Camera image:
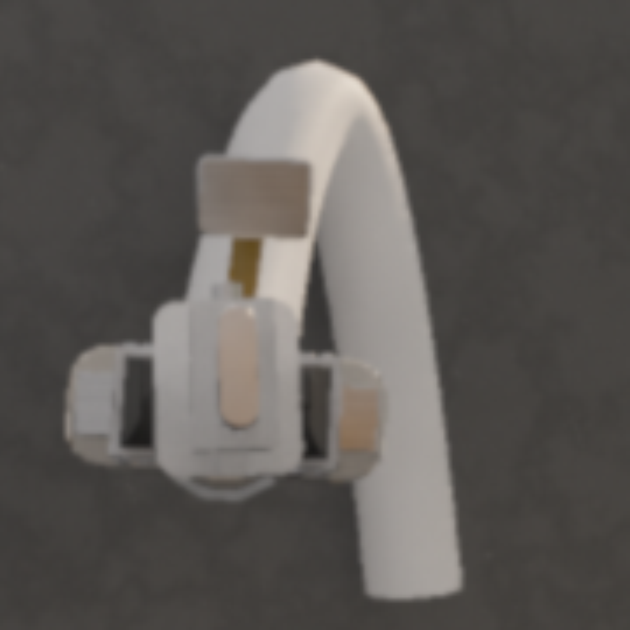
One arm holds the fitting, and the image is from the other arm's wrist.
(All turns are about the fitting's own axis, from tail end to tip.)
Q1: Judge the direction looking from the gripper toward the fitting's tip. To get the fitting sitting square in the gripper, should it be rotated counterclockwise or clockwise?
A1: counterclockwise

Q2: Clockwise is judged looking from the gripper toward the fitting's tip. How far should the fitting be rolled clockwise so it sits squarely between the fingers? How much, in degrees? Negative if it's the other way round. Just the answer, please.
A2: -5

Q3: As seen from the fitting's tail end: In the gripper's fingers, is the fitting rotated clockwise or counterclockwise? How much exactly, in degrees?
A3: clockwise, 5°

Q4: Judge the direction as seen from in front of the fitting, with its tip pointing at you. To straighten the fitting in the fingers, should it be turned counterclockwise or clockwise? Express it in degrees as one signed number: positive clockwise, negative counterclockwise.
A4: +5
